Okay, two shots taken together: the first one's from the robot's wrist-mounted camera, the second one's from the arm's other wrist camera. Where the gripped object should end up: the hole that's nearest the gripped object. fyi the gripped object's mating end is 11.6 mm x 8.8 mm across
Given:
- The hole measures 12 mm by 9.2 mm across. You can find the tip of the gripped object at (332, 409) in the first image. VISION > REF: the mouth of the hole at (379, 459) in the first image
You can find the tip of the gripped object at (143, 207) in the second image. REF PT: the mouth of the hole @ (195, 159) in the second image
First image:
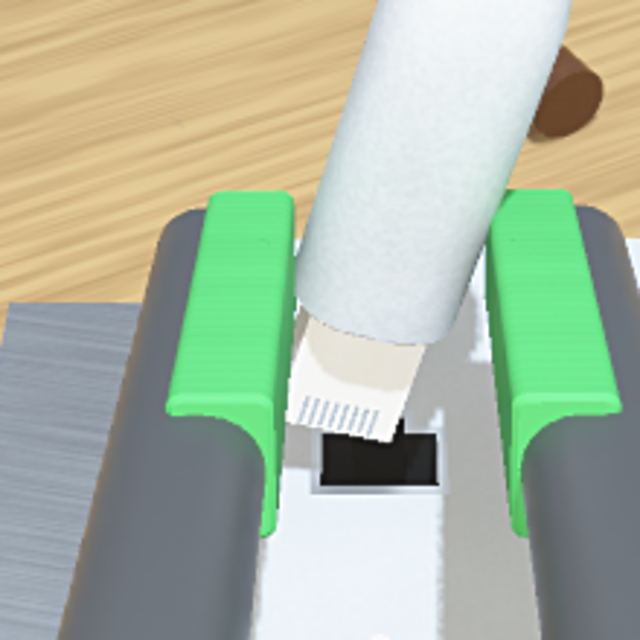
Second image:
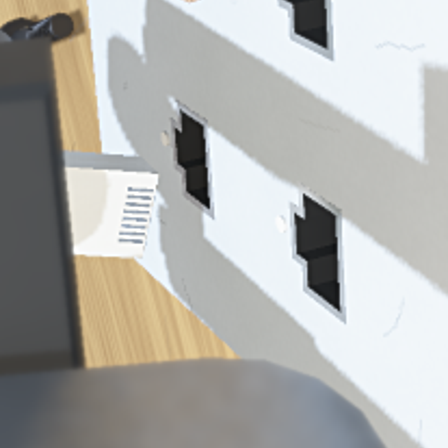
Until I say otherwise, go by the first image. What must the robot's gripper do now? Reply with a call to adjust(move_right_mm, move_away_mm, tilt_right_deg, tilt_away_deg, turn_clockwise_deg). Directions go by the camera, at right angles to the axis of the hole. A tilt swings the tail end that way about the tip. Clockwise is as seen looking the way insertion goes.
adjust(4.6, 0.4, -16, -5, 0)
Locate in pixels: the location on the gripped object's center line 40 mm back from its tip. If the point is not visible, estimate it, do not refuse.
(445, 87)
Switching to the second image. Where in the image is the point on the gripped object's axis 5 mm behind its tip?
(107, 204)
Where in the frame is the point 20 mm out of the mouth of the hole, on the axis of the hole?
(54, 194)
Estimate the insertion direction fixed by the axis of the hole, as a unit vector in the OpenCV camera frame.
[0.95, -0.20, 0.25]
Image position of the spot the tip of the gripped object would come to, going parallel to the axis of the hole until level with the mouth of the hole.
(199, 192)
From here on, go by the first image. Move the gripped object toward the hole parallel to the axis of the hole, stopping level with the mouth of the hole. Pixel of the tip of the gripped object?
(334, 463)
